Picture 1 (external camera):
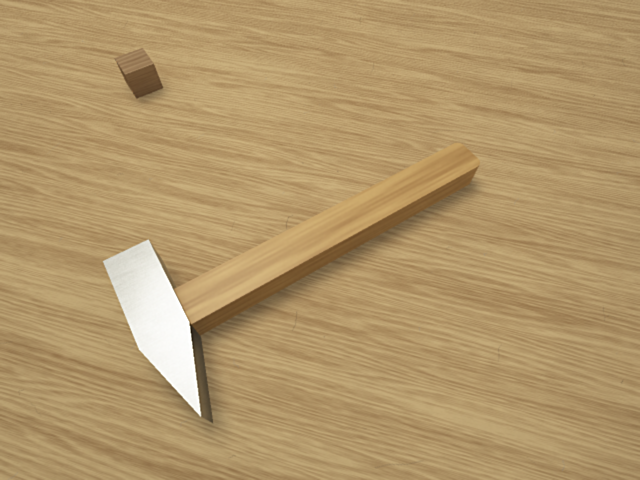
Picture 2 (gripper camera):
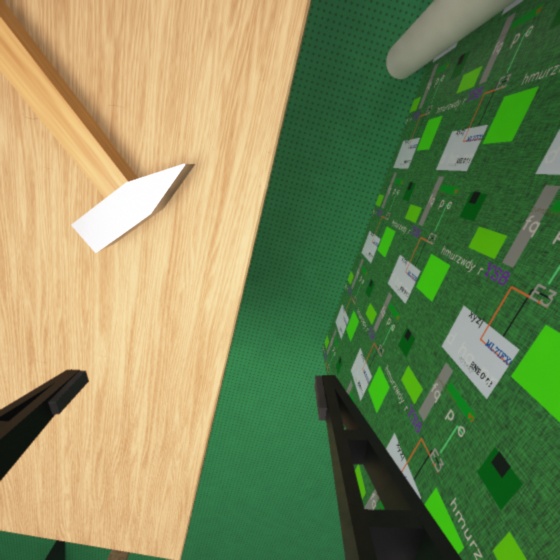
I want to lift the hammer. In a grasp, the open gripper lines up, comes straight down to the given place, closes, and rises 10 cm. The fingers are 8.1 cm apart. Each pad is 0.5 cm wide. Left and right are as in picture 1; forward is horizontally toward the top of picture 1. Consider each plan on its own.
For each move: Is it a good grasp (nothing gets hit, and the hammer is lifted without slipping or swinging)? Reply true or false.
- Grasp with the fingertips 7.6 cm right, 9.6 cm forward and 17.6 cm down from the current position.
false
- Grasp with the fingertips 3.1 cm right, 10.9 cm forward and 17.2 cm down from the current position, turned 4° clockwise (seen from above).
false
